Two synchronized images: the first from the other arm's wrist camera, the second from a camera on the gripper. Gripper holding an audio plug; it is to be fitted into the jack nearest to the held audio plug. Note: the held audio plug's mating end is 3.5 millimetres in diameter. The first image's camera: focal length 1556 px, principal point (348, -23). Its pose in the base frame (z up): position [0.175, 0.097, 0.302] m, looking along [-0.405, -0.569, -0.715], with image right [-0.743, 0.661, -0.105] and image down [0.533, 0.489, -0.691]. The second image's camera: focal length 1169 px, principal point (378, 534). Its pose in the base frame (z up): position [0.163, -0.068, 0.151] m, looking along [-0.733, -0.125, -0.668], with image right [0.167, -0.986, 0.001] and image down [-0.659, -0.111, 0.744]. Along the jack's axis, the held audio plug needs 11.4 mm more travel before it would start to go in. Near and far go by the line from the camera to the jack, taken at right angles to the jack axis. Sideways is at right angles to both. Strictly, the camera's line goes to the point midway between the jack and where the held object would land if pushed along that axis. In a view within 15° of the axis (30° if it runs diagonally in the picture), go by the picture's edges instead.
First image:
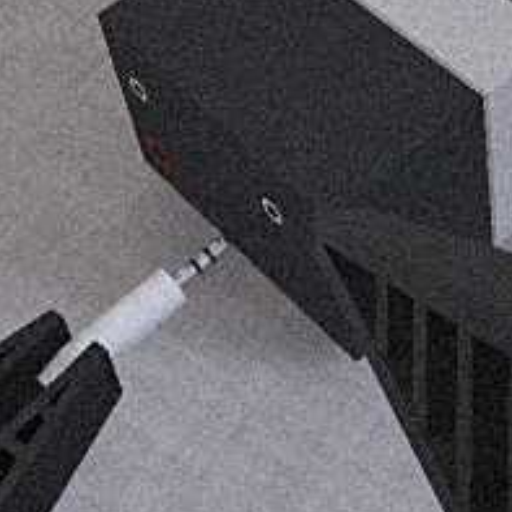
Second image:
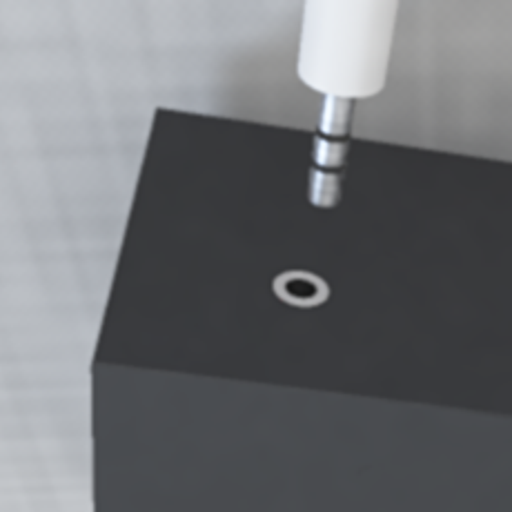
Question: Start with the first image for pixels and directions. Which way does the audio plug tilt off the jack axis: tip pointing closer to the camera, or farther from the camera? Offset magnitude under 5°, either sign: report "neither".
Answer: neither
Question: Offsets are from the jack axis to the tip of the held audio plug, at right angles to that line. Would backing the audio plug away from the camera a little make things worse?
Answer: Yes
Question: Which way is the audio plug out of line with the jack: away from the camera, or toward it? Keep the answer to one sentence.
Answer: It is out of line away from the camera.
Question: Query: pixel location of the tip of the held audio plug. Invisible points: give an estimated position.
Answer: (226, 242)
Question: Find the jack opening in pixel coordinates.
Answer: (272, 210)
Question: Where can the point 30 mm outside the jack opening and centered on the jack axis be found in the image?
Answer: (156, 300)
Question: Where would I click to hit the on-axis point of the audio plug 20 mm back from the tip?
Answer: (149, 304)
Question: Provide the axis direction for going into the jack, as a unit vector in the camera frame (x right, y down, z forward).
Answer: [0.74, -0.53, 0.41]
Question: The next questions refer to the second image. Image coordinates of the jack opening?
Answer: (301, 288)
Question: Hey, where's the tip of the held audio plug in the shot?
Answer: (323, 201)
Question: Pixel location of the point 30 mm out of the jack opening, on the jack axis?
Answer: (338, 32)
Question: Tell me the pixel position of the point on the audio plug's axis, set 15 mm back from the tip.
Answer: (342, 66)
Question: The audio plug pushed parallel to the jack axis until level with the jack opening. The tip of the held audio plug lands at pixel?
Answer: (309, 288)
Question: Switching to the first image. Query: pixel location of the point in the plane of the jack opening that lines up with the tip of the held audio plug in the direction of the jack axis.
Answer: (269, 208)
